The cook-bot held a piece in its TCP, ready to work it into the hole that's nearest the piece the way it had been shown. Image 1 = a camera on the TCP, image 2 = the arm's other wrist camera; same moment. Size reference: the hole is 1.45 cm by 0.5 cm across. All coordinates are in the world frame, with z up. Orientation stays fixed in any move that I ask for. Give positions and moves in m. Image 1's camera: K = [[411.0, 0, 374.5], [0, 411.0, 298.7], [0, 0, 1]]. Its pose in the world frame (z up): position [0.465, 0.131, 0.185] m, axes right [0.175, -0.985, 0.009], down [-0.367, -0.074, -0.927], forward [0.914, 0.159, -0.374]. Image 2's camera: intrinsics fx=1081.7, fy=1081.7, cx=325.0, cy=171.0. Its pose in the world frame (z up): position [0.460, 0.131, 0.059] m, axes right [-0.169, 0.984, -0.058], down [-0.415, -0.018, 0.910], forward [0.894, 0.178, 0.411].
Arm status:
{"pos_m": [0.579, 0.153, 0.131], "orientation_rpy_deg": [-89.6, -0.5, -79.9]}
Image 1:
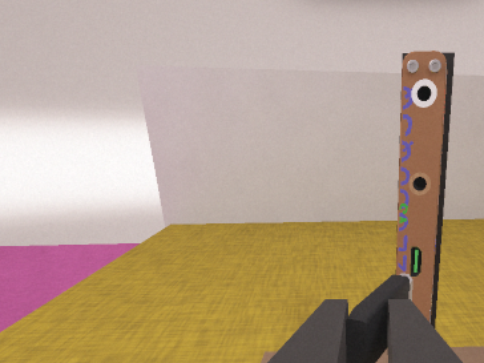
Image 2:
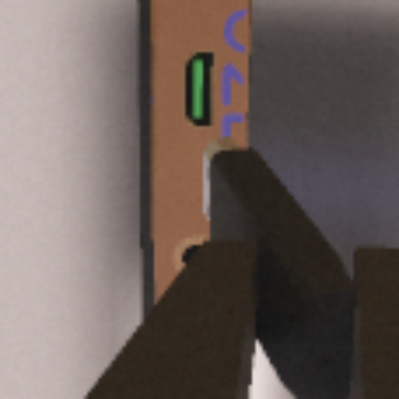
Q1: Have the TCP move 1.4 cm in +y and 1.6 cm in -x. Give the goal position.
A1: [0.563, 0.167, 0.131]
